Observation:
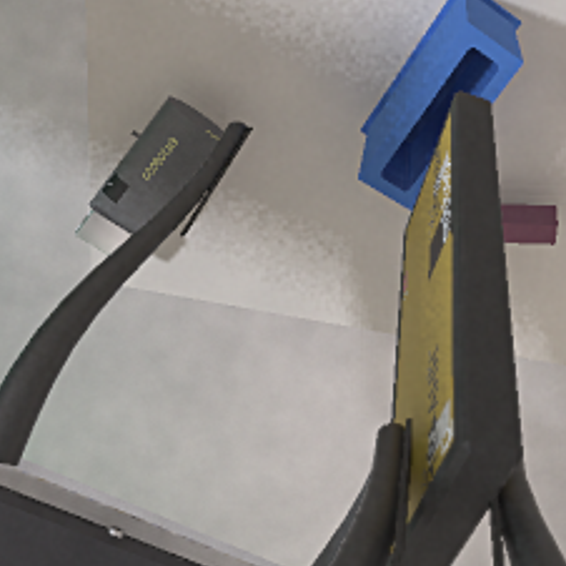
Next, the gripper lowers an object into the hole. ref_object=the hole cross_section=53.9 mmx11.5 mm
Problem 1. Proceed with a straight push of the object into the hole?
No. Swing the object's back end 7 deg to the near side, pivoting on its tip. Roll it 16 deg clockwise, as seen from its back end. Move the object 0.0025 m left and 0.0033 m to the near side. Then push it straight in.
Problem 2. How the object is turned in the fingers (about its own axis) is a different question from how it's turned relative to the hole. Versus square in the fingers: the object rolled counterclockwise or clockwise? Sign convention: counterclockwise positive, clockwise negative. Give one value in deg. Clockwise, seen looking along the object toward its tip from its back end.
-18
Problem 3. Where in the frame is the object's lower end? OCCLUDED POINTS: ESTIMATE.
(445, 170)
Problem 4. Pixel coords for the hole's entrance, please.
(437, 123)
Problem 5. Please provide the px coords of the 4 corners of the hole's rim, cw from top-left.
(471, 45), (501, 66), (407, 193), (378, 175)
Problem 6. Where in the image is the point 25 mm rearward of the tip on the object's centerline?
(444, 221)
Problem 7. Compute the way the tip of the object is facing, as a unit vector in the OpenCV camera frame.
[-0.04, -0.66, 0.75]
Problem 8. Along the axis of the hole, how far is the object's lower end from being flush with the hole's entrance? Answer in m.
0.0279 m
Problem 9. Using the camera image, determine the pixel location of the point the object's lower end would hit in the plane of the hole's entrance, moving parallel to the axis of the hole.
(444, 132)
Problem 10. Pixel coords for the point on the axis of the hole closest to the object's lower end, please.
(436, 160)
